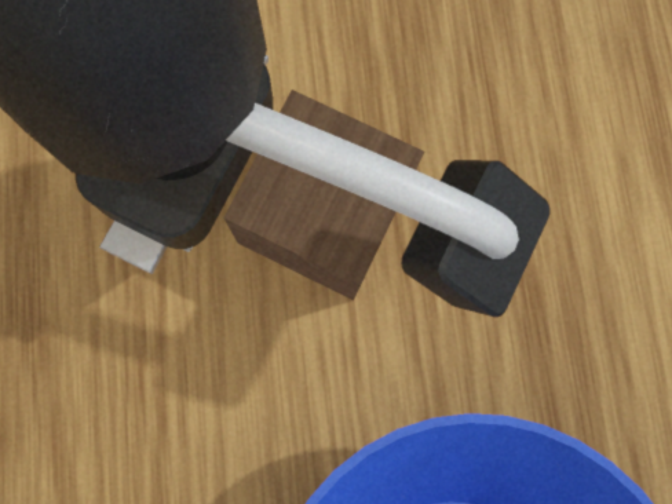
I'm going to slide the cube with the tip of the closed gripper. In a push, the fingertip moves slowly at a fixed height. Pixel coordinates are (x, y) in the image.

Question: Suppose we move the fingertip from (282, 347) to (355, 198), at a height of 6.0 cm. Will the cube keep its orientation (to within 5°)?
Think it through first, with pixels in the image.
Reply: In the image, it goes mostly up.
The center of mass is at (324, 200). Projected to the push's height, it's at (325, 186).
The push's line passes right of the center of mass.
Pushing up, right of the center of mass, turns it counterclockwise.
Answer: No.
